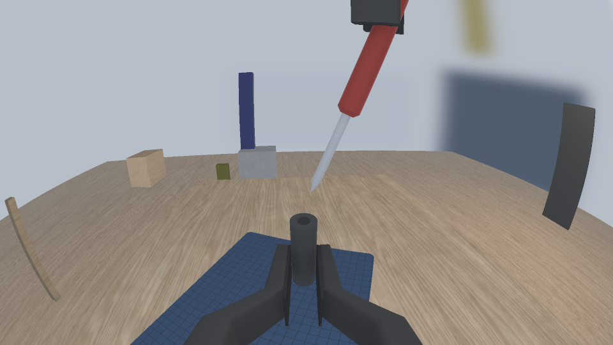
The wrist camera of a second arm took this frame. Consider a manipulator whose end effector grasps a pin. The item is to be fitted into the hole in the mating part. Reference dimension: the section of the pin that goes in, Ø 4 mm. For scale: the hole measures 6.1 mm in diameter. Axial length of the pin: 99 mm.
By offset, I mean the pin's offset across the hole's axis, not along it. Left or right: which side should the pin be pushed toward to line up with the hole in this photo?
left

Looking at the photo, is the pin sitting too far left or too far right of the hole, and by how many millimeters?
Too far right, 3.2 mm

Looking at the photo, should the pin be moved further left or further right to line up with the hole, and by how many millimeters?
Further left, 3.2 mm

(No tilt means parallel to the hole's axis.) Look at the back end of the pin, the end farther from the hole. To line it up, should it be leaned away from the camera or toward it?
Toward it

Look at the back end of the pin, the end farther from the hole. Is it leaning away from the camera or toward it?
Away

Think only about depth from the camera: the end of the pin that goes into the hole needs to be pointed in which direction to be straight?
Away from the camera

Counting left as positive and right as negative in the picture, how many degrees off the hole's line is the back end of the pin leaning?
-23°

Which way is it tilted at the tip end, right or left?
left

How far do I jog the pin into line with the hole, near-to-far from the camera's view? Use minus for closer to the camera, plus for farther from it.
-9.3 mm

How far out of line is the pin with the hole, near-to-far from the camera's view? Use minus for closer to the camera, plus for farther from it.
+9.3 mm

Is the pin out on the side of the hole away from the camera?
Yes
